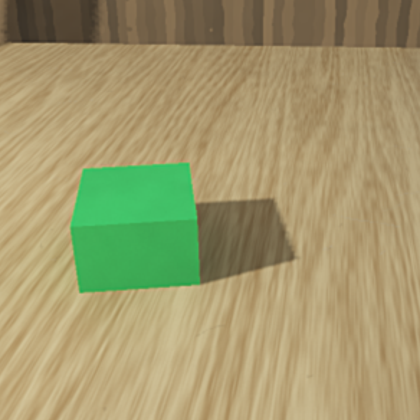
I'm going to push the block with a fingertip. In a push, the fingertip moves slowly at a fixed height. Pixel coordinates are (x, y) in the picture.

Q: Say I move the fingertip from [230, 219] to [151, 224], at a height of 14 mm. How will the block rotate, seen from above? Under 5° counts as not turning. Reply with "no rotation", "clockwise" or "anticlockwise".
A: no rotation
